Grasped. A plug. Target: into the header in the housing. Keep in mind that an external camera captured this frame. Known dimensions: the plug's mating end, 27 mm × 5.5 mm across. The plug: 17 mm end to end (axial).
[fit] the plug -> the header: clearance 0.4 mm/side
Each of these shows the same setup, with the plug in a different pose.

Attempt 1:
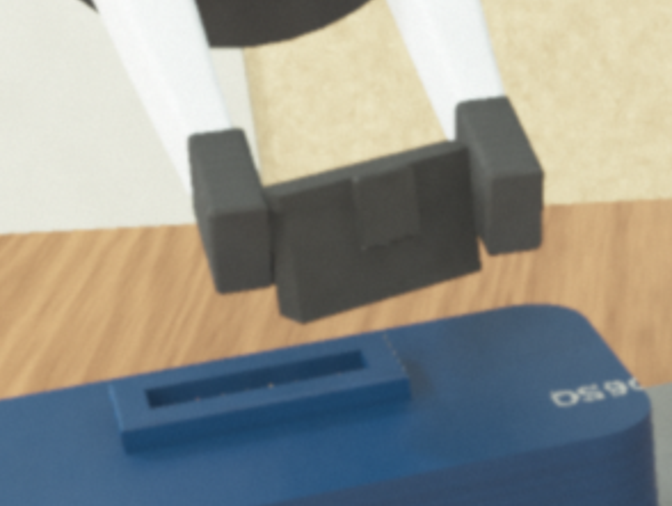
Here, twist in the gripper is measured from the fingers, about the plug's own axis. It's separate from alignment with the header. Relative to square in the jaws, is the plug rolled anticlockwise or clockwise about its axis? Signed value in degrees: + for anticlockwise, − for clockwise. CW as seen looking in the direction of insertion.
21.3

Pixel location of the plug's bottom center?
(383, 294)

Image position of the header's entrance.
(257, 378)

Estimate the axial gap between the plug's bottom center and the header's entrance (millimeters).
8.3 mm

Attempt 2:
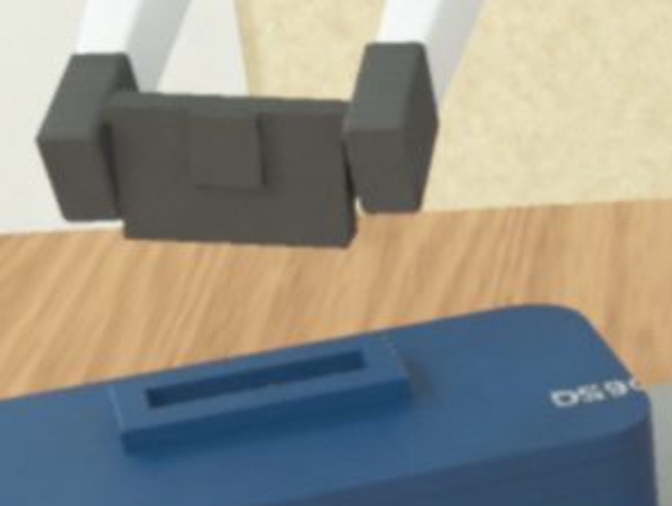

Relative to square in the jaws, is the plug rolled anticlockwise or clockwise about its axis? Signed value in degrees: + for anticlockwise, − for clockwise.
0.0

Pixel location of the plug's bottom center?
(241, 237)

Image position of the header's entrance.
(257, 378)

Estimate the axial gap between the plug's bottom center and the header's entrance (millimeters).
21.4 mm

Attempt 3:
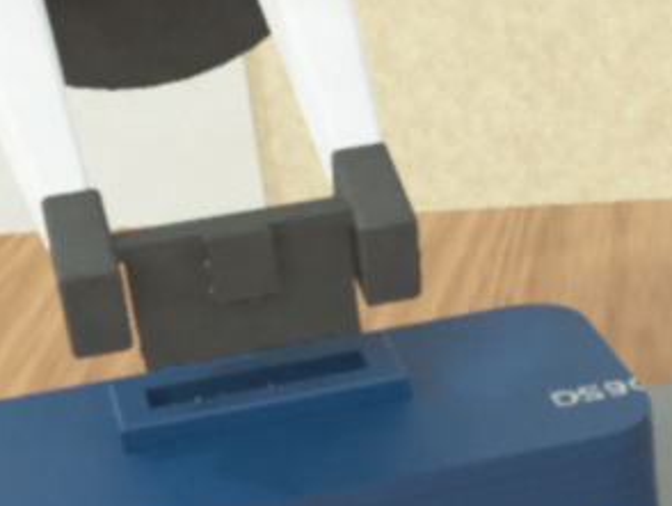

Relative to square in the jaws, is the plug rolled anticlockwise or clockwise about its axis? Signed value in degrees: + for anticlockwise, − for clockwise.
0.0

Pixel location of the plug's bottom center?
(252, 344)

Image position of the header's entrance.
(257, 378)

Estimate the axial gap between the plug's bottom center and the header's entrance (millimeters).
4.7 mm

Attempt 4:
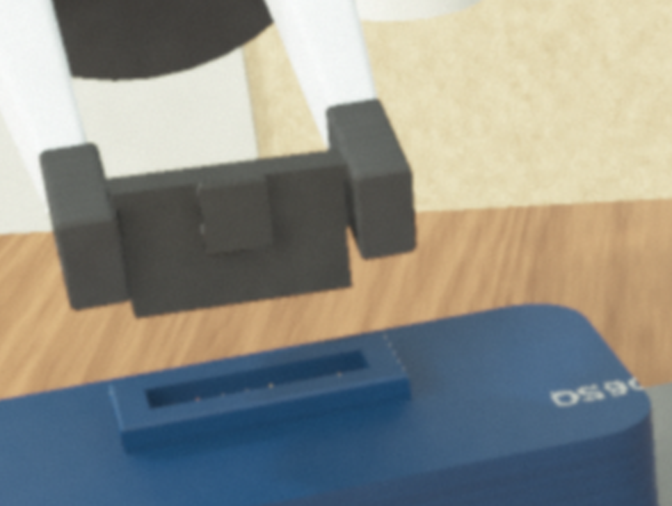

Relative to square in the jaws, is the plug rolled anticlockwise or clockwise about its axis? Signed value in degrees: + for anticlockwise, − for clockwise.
0.0

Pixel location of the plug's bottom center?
(242, 296)

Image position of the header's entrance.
(257, 378)

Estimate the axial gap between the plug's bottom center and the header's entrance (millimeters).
10.5 mm

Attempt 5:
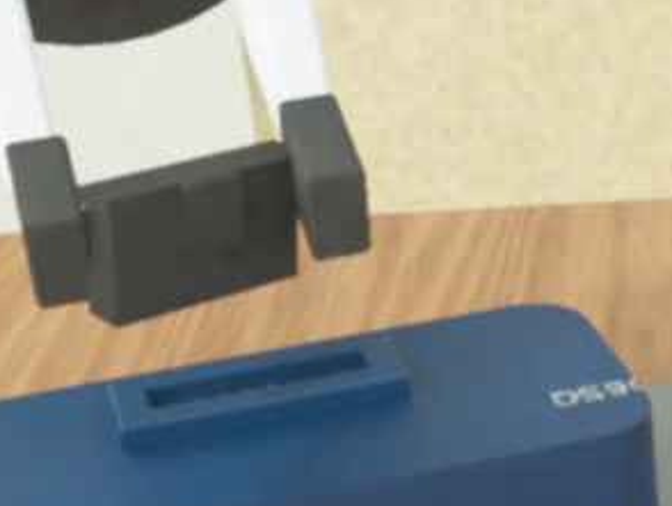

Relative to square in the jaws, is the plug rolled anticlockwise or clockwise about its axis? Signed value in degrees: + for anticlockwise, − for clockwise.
27.8

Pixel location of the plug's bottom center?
(196, 295)

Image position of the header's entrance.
(257, 378)

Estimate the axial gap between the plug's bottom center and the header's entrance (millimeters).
12.3 mm

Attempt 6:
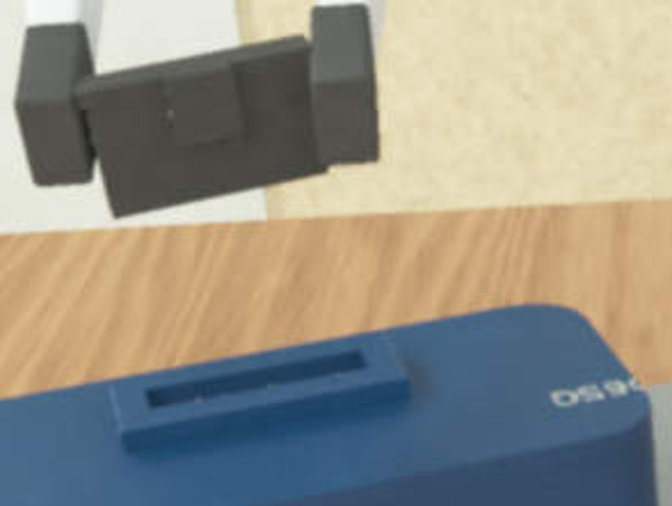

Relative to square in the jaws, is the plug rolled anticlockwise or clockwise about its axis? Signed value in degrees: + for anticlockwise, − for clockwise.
13.1

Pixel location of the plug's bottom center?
(219, 190)

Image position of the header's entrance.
(257, 378)

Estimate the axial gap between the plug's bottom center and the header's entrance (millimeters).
22.7 mm

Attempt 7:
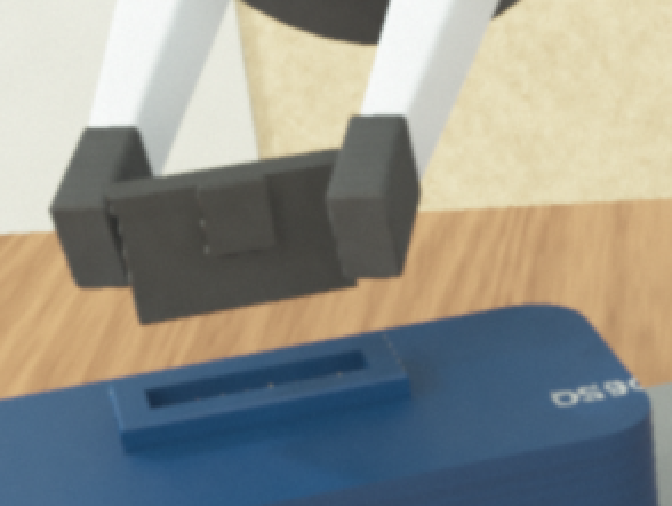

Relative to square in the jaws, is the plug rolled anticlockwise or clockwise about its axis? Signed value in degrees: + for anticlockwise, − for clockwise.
23.2

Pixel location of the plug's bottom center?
(247, 299)

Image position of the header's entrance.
(257, 378)

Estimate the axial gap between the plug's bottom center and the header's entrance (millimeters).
10.8 mm

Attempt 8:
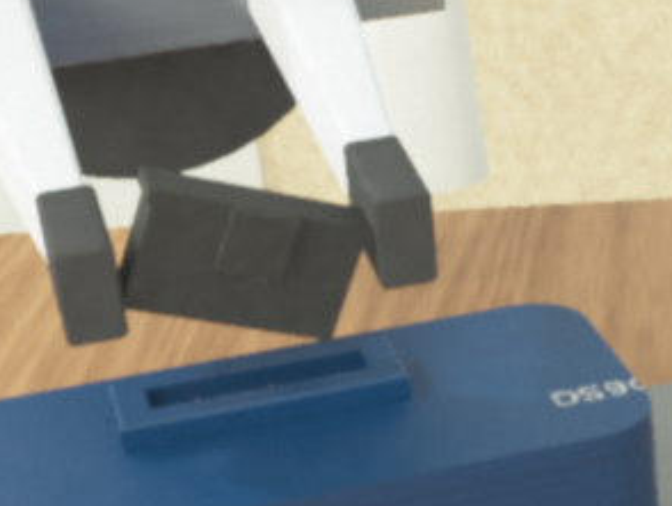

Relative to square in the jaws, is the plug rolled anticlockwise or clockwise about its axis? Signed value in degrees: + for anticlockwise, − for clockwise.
1.4

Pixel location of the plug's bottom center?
(223, 315)

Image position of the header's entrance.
(257, 378)

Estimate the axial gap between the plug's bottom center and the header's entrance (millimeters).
8.7 mm
